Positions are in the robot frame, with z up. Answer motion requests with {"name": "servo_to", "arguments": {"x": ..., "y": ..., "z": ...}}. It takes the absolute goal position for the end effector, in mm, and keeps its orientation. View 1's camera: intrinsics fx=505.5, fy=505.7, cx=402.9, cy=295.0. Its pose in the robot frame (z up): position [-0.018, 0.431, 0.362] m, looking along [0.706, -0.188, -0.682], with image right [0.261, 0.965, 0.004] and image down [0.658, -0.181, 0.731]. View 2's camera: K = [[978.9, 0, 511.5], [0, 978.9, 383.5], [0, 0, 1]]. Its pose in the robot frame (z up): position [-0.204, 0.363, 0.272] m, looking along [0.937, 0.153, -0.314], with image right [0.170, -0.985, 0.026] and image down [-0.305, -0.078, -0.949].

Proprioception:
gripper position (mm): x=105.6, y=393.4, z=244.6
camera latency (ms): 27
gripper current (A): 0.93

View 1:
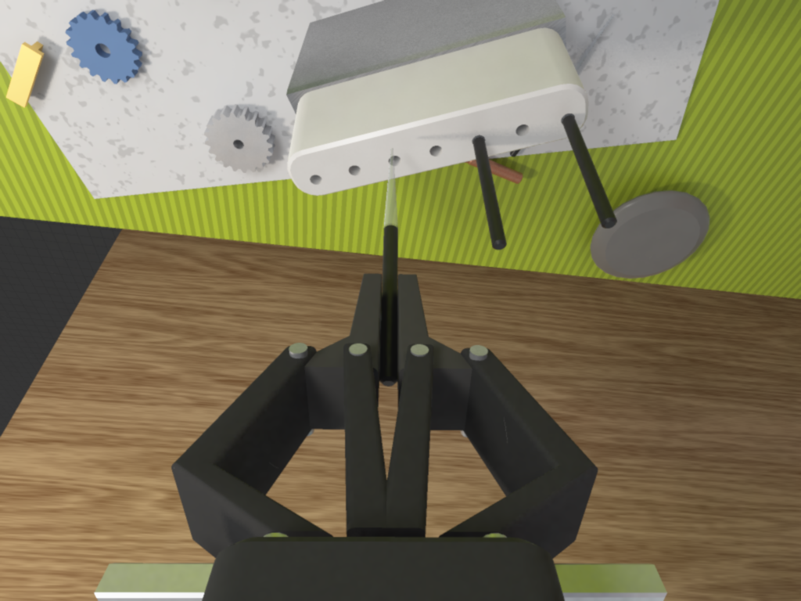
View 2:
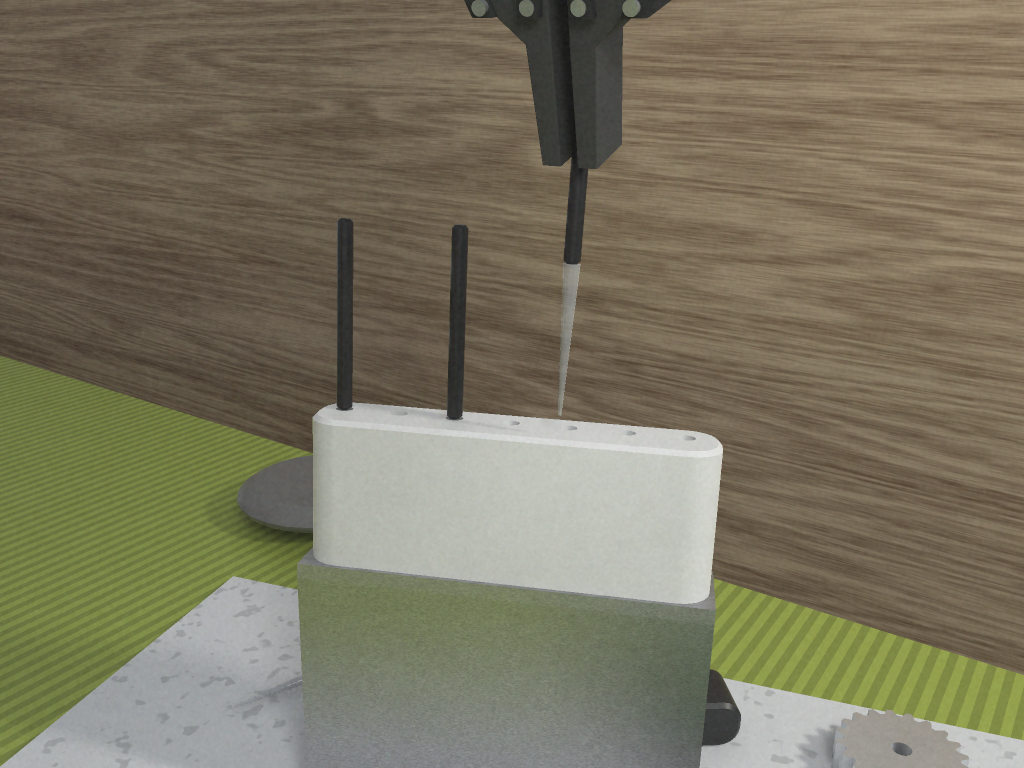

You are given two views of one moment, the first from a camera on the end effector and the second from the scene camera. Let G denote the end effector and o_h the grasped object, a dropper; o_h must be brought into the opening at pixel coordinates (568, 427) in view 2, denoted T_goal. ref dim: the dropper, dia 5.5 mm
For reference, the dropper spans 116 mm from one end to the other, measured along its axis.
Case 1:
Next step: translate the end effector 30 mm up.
{"name": "servo_to", "arguments": {"x": 105.6, "y": 393.4, "z": 274.6}}

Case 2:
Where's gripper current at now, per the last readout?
0.93 A
